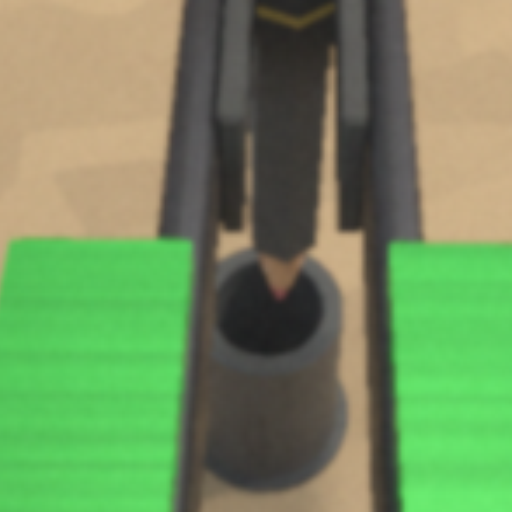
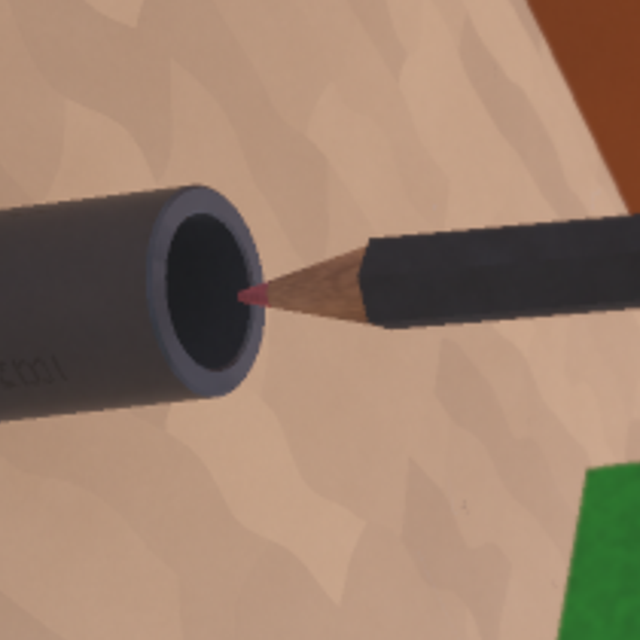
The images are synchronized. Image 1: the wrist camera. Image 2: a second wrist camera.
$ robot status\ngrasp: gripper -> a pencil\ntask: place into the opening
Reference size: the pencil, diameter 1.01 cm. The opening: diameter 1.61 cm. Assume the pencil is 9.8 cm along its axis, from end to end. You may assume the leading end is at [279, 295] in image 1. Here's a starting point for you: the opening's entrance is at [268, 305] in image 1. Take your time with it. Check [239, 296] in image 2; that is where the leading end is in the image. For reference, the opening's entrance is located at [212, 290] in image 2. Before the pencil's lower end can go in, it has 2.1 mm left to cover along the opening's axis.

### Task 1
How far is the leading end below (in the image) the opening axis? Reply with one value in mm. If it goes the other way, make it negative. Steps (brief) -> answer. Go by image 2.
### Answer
Leading end at [239, 296], opening at [212, 290]
Gap along the axis ≈ 2.1 mm
Pushed straight in, it lands at [220, 299]
Its miss has a component of 9.9 px down in the image
Scale that way ≈ 9.69 px/mm
Offset = 9.9 / 9.69 = 1.0 mm
=> 1.0
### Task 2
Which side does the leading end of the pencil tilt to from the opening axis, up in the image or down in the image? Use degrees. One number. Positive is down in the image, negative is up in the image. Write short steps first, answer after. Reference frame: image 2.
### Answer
Leading end at [239, 296]
30 mm back along its center line: [519, 272]
If it were straight, that would be at [519, 263]
The difference has a component of 8.6 px down in the image
At about 9.84 px/mm, that's 8.6 / 9.84 = 0.9 mm
Its rear end leans asin(0.9 / 30) = 2° that way, so its leading end points up in the image
=> -2
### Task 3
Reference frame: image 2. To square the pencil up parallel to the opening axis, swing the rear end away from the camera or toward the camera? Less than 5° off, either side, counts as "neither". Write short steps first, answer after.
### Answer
If it were straight, the pencil would be seen about 61° from end-on
It's seen about 61° from end-on
Its rear end leans 61 - 61 = 0°
=> neither
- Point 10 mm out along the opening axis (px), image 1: [268, 264]
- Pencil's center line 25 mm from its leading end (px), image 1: [284, 188]
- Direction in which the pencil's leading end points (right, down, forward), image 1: [-0.05, 0.74, 0.67]
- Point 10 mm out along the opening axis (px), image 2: [305, 279]
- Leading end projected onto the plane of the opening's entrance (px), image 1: [279, 303]
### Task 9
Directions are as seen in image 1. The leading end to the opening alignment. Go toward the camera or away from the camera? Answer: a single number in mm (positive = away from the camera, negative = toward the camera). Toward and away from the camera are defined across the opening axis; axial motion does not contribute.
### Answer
-0.4
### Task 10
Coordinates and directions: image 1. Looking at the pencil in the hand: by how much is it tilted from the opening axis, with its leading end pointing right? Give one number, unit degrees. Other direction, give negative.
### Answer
-1
